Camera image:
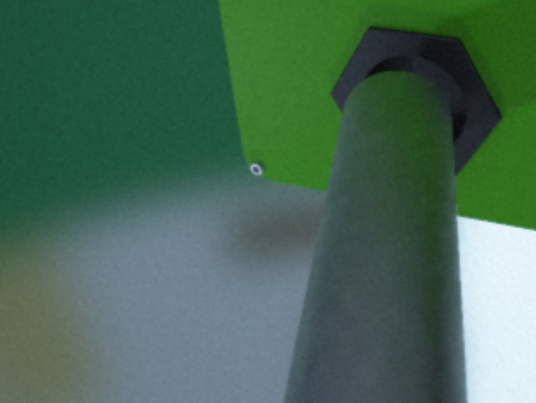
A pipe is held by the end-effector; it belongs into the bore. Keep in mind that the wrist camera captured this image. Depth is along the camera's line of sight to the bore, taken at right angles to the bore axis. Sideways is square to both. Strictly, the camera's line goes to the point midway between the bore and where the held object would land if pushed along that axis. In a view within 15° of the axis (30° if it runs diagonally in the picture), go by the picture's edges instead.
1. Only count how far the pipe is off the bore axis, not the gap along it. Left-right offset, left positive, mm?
2 mm

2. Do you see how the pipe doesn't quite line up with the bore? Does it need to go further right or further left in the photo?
It needs to go further right.

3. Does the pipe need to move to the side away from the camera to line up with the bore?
Yes

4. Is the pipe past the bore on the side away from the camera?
No

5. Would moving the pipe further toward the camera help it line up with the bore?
No

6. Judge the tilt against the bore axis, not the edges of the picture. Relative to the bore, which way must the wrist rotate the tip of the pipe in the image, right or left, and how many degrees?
Right, 15 degrees

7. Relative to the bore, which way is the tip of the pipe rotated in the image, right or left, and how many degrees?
Left, 15 degrees
